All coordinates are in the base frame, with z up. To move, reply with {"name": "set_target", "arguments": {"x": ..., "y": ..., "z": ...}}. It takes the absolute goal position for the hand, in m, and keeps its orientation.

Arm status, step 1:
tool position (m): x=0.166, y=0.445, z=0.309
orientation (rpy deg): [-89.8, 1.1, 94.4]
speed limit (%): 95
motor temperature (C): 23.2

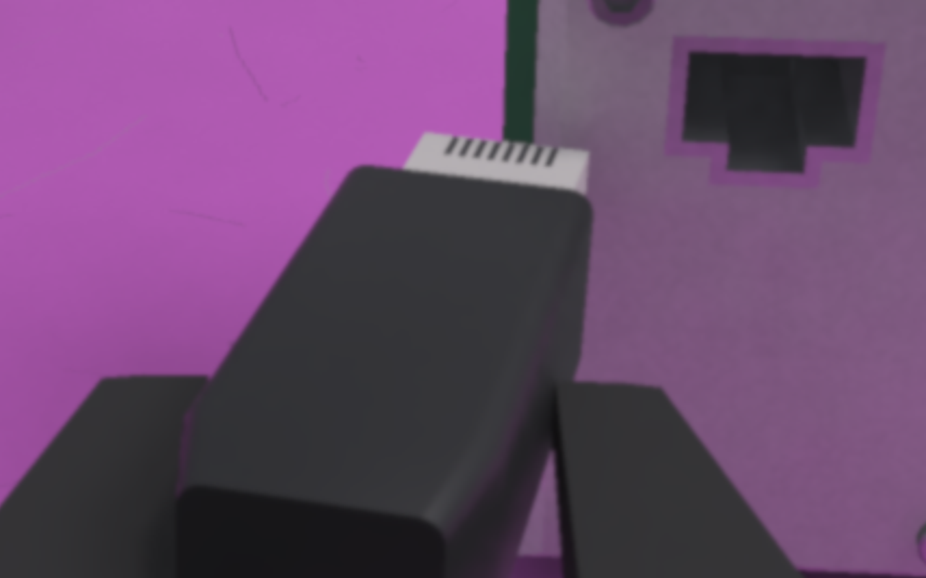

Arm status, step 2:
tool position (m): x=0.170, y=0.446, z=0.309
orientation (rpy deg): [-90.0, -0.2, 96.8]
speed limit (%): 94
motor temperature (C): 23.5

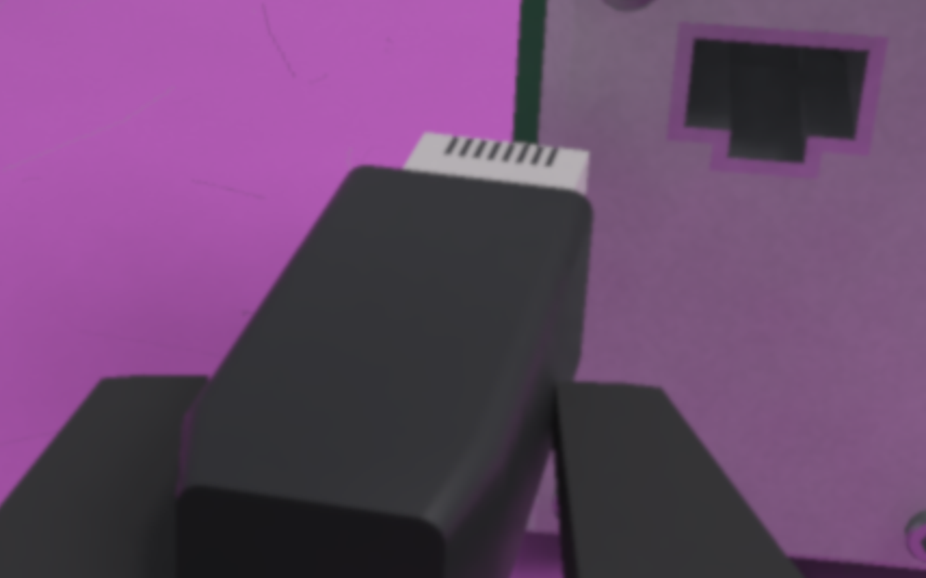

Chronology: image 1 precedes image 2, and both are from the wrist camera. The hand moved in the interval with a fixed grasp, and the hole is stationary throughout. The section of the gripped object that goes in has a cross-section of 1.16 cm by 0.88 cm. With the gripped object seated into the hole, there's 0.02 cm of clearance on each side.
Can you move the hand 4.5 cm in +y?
{"name": "set_target", "arguments": {"x": 0.170, "y": 0.491, "z": 0.309}}

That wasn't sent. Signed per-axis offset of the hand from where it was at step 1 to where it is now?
x=0.004, y=0.001, z=0.000
